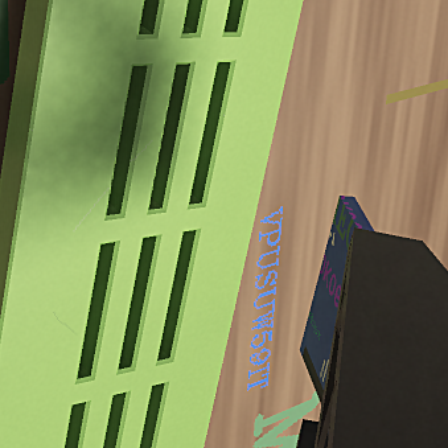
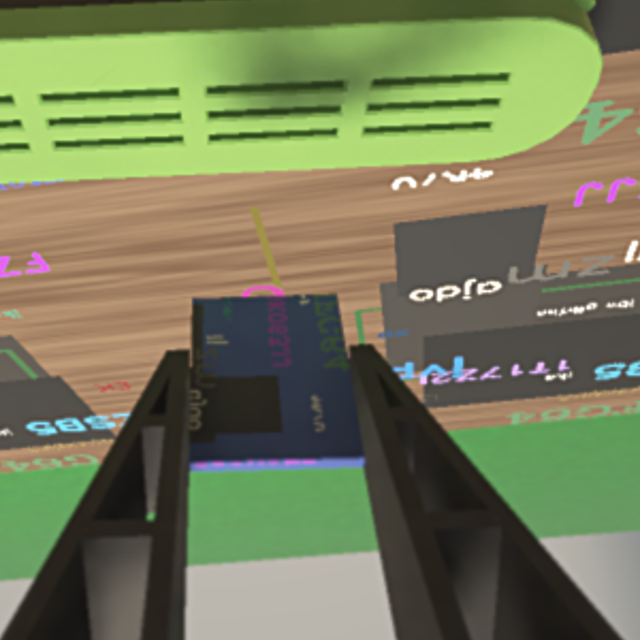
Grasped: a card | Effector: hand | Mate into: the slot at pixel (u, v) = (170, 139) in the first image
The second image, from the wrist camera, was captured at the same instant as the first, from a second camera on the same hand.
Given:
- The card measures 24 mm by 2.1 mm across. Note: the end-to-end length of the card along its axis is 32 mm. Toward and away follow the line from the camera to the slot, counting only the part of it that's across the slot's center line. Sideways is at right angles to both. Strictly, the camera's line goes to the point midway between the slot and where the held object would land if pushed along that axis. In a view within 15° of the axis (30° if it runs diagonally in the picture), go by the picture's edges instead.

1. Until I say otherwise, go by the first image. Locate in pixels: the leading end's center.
(326, 274)
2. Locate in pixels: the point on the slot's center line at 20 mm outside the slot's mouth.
(242, 201)
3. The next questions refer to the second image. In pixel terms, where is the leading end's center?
(264, 299)
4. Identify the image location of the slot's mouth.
(274, 113)
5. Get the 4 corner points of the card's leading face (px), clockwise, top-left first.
(191, 297), (337, 292), (336, 302), (192, 306)
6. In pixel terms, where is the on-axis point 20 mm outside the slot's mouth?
(284, 208)
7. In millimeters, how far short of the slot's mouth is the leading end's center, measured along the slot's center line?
33.9 mm
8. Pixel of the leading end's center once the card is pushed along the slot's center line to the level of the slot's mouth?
(251, 131)
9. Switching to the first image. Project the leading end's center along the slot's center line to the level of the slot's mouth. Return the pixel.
(195, 161)
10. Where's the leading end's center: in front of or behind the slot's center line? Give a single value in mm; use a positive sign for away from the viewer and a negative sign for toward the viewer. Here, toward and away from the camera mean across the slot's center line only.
6.9
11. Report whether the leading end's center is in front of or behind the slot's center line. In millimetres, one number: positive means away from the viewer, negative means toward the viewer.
6.9
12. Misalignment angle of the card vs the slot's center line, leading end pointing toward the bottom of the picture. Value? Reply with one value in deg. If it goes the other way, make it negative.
-14
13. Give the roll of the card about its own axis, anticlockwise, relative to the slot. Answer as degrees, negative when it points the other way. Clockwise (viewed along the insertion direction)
0
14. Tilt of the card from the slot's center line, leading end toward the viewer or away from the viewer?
away
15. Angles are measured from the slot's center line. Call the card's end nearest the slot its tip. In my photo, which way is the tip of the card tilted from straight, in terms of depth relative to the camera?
Away from the camera
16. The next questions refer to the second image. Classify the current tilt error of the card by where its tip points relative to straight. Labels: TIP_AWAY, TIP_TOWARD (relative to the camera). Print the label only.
TIP_AWAY
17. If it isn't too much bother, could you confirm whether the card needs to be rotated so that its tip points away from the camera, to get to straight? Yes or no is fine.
No
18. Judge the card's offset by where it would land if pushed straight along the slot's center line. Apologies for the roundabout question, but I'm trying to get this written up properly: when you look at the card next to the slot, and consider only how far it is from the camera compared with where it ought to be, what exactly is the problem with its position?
It's too far from the camera
